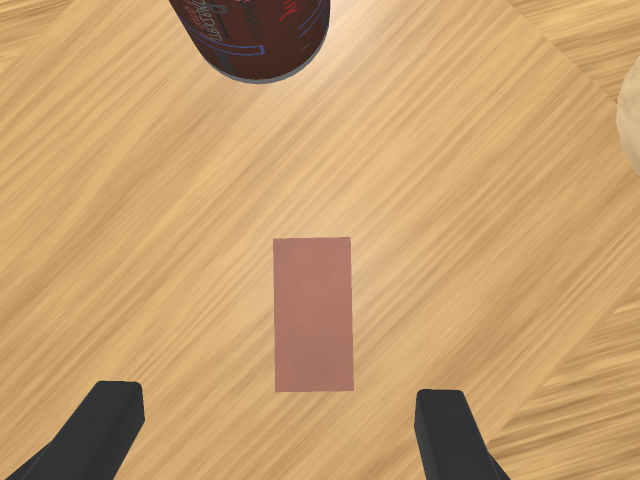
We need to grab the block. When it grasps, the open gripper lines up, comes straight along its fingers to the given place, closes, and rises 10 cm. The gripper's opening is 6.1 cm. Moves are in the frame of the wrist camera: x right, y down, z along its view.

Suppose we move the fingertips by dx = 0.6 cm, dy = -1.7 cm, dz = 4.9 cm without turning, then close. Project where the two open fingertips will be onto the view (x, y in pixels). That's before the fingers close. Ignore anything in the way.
(215, 303) and (407, 308)

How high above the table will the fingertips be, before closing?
2.5 cm

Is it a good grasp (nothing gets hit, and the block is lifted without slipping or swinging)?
No
